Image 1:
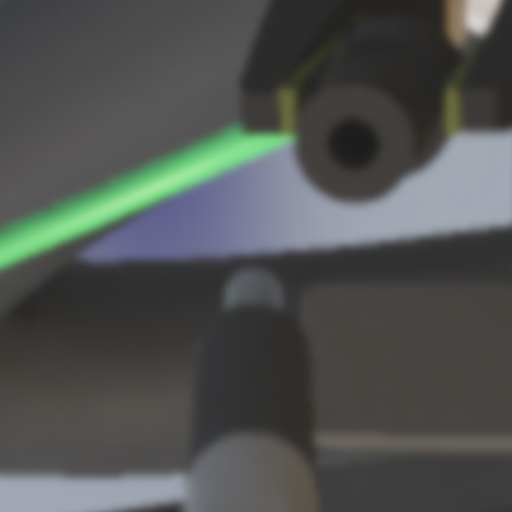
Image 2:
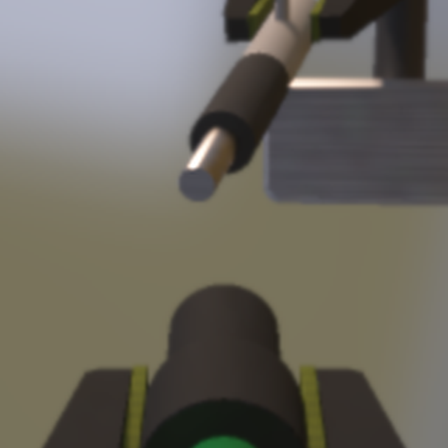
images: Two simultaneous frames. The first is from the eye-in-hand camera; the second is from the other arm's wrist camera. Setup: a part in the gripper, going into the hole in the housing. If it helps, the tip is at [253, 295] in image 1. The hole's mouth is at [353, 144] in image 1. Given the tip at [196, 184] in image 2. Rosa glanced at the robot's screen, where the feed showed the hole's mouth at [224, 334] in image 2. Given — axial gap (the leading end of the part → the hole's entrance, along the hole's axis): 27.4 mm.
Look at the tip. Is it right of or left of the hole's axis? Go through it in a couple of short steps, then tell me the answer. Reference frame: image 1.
Tip at [253, 295], hole at [353, 144]
Gap along the axis ≈ 27.4 mm
Pushed straight in, it lands at [321, 208]
Its miss has a component of 31.6 px left
Scale that way ≈ 11.41 px/mm
Offset = 31.6 / 11.41 = 2.8 mm
Final answer: left
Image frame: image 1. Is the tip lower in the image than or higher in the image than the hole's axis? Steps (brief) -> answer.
Tip at [253, 295], hole at [353, 144]
Gap along the axis ≈ 27.4 mm
Pushed straight in, it lands at [321, 208]
Its miss has a component of 65.1 px down in the image
Scale that way ≈ 11.3 px/mm
Offset = 65.1 / 11.3 = 5.8 mm
Final answer: lower
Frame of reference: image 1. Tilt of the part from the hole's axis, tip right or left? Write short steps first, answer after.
Tip at [253, 295]
30 mm back along its center line: [251, 443]
If it were straight, that would be at [153, 424]
The difference has a component of 95.7 px right
At about 15.15 px/mm, that's 95.7 / 15.15 = 6.3 mm
Its back end leans asin(6.3 / 30) = 12° that way, so its tip points left
Final answer: left
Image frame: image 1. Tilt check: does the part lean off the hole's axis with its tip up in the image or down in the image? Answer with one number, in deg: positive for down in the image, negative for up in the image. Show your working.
Tip at [253, 295]
30 mm back along its center line: [251, 443]
If it were straight, that would be at [153, 424]
The difference has a component of 16.0 px down in the image
At about 14.64 px/mm, that's 16.0 / 14.64 = 1.1 mm
Its back end leans asin(1.1 / 30) = 2° that way, so its tip points up in the image
Final answer: -2
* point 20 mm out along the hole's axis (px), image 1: [308, 200]
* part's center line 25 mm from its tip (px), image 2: [240, 112]
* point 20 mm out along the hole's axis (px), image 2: [224, 256]
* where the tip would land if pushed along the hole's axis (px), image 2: [191, 281]
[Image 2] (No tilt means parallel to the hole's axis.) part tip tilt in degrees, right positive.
-12
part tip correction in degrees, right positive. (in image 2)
12
